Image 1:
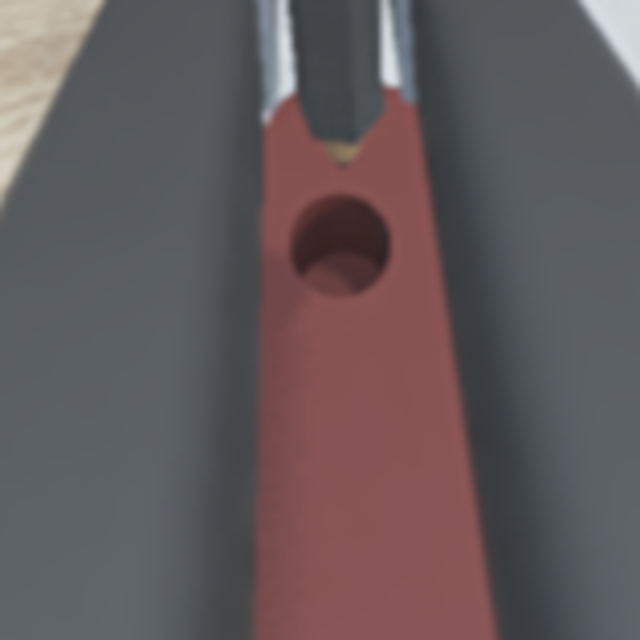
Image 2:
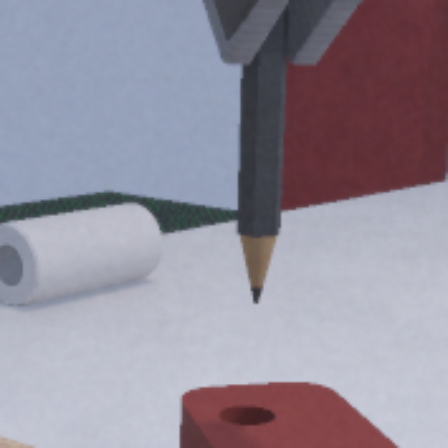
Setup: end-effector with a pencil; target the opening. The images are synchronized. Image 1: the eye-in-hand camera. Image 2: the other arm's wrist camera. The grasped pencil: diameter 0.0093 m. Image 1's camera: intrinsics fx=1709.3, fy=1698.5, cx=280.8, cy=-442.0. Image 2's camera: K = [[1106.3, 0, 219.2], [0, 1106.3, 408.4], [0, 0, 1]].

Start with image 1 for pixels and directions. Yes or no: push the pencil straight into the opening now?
Yes. It's lined up and straight, so slide it straight in.
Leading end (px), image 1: [343, 163]
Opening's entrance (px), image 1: [340, 244]
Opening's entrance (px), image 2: [247, 415]
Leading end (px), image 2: [256, 303]
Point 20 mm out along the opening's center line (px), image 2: [249, 326]
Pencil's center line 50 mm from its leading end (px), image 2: [264, 54]
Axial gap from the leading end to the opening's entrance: 25.2 mm
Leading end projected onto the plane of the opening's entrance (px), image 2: [252, 415]
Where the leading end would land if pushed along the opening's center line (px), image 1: [349, 248]
